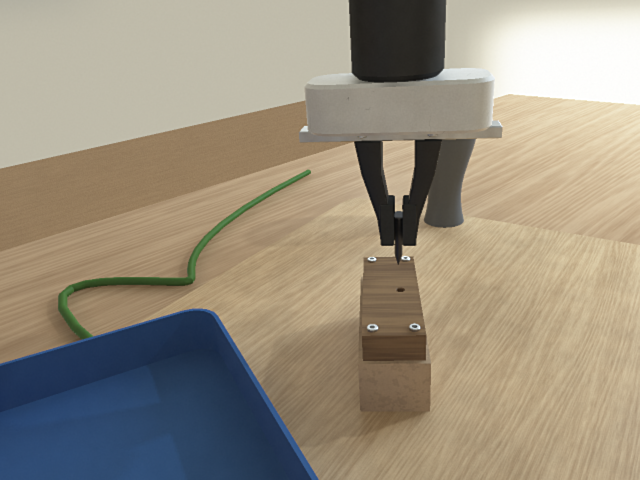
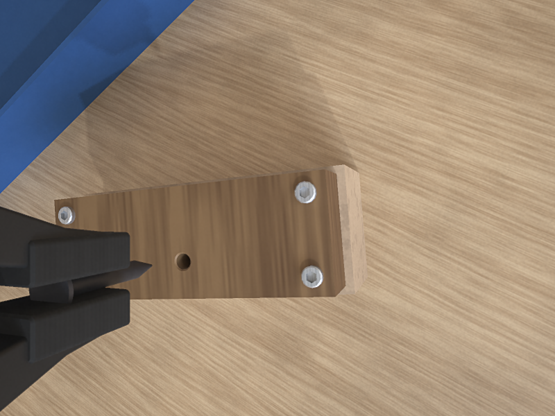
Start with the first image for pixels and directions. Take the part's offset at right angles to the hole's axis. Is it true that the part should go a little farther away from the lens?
No

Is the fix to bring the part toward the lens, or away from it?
Toward the lens, 0.8 mm.

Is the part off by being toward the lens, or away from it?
Away from the lens, 0.8 mm.

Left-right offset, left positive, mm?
1.0 mm
